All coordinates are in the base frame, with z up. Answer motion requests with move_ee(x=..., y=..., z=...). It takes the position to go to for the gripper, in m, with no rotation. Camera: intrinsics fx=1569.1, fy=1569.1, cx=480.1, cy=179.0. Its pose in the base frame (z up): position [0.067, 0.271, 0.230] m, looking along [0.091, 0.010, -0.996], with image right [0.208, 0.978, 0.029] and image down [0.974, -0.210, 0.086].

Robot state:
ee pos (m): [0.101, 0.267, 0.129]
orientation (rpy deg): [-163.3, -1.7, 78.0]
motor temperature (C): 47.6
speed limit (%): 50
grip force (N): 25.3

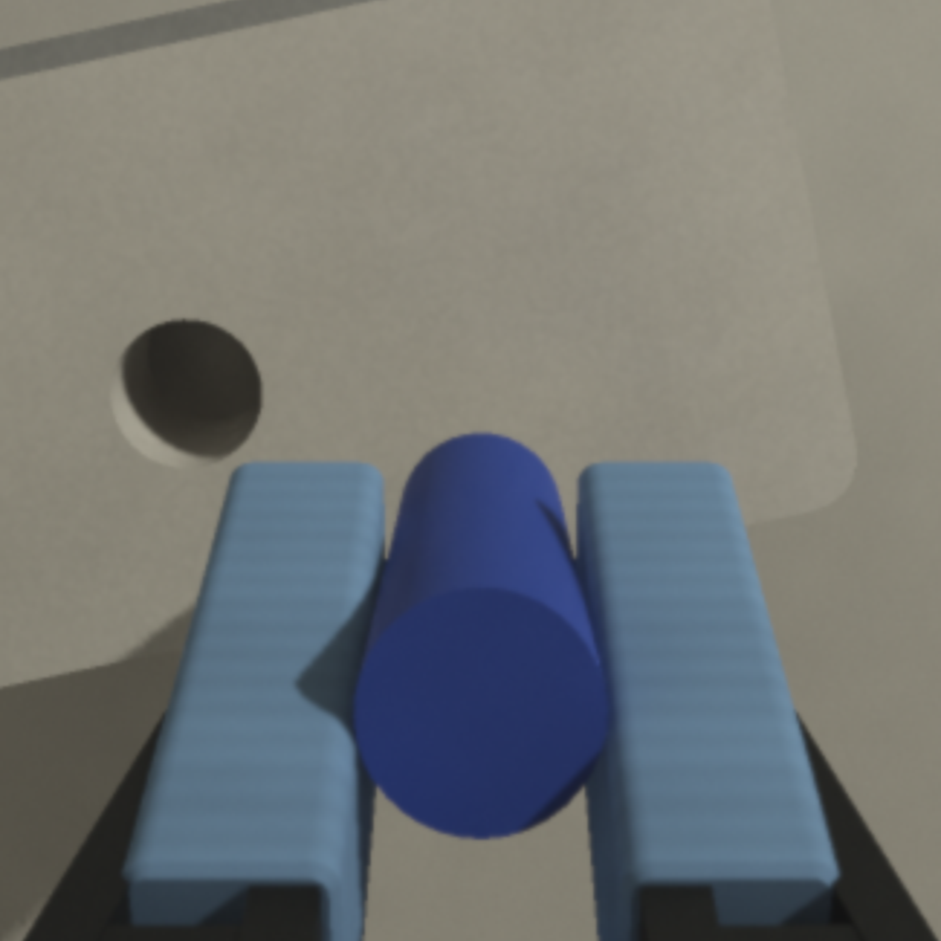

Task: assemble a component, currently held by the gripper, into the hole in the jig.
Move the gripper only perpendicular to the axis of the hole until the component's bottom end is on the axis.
move_ee(x=0.090, y=0.244, z=0.129)

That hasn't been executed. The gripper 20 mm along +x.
move_ee(x=0.121, y=0.267, z=0.129)
